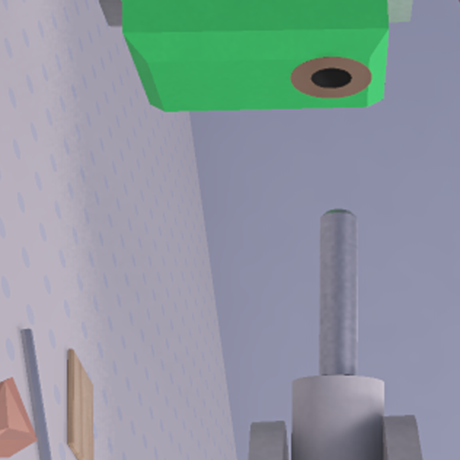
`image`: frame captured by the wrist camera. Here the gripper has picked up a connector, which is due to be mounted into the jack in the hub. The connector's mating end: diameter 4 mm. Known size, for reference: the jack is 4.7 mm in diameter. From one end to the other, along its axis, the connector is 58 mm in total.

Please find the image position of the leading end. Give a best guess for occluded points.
[339, 213]
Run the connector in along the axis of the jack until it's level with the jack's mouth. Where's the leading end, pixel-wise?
[330, 49]
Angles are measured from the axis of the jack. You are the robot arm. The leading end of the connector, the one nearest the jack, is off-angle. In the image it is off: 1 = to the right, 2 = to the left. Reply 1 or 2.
1
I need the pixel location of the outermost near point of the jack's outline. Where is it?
[330, 67]
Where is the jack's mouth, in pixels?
[331, 78]
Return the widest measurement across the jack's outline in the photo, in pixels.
41
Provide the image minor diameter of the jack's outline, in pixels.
21
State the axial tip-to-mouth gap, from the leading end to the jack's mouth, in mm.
18.5
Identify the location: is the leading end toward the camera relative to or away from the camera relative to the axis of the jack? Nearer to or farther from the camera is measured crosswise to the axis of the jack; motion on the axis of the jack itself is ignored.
Toward
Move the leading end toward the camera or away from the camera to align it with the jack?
Away
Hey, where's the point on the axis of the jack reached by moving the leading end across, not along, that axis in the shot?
[339, 233]
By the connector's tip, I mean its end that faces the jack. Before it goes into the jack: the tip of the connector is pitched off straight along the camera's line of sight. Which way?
Toward the lens
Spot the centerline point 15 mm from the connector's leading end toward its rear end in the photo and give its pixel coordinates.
[338, 354]
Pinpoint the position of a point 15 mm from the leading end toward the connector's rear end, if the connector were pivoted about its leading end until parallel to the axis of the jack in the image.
[346, 352]
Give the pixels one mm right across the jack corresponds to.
8.8
